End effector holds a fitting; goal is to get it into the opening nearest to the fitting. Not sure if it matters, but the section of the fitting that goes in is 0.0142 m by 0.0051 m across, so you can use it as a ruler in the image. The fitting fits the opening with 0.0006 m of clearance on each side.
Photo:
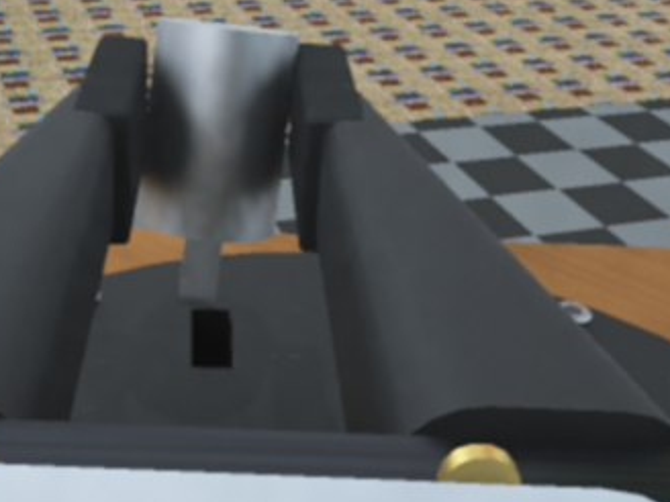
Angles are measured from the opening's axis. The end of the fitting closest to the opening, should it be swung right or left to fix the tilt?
It should be swung right.
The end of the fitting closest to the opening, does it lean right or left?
It leans left.
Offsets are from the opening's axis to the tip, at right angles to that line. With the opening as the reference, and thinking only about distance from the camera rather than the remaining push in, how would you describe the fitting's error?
Closer to the camera than the target
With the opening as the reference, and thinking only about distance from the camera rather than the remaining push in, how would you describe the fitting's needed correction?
Further from the camera
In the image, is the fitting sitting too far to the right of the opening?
No
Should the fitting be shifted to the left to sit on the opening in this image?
No
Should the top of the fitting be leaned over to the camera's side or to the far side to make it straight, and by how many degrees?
To the camera's side, 18 degrees.
